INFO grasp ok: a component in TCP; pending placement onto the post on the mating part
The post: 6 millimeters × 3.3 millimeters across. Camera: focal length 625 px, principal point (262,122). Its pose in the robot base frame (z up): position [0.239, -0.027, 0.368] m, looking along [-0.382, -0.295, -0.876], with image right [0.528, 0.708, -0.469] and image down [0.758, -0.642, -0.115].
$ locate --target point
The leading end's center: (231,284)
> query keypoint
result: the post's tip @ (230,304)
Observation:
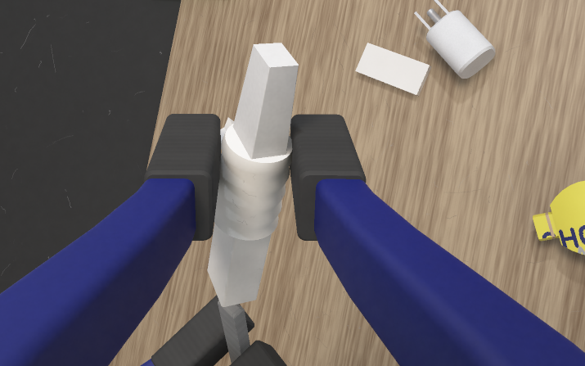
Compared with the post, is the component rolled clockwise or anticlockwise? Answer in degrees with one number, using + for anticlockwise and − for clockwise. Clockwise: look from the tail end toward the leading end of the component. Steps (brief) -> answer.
Across its leading end, its midline runs from (213,288) to (248,281)
Matched to the post, that would run from (217,294) to (244,276)
So it's rolled about 23° clockwise
So: -23
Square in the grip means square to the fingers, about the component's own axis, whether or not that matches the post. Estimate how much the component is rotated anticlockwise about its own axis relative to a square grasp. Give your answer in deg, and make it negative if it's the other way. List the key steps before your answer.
Across its leading end, its midline runs from (213,288) to (248,281)
Square in the fingers, that would run from (213,283) to (249,286)
So it's rolled about 21° anticlockwise
So: +21
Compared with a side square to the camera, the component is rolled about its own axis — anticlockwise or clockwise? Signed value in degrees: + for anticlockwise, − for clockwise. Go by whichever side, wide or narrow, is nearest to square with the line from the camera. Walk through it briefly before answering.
Across its leading end, its midline runs from (213,288) to (248,281)
Square to the camera, that would run from (213,281) to (249,288)
So it's rolled about 28° anticlockwise
So: +28
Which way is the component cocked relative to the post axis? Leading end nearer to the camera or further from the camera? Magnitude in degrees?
Nearer, 8 degrees
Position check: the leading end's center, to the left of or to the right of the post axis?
Right
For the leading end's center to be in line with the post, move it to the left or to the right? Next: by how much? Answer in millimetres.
Left, 1.0 mm
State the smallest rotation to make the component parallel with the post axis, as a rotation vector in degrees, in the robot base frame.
[15, 5, 2]
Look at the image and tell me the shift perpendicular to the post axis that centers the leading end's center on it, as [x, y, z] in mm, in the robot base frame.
[-3.1, -0.5, -0.7]
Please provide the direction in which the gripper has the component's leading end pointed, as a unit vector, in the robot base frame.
[0.31, -0.79, -0.53]
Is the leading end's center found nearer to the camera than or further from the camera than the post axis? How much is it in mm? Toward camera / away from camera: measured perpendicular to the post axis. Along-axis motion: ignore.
Nearer, 3.0 mm
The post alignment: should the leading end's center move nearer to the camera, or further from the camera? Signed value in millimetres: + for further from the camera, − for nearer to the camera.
+3.0
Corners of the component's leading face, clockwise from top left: (206,269), (240,263), (257,300), (221,308)
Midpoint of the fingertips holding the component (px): (255,143)
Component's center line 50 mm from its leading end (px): (268,92)
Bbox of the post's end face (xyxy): [217, 292, 243, 316]
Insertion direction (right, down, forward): [0.06, 0.69, 0.72]
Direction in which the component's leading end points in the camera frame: [-0.15, 0.80, 0.58]
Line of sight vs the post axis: 28 degrees
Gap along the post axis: 13.7 mm
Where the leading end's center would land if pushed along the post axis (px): (237,314)
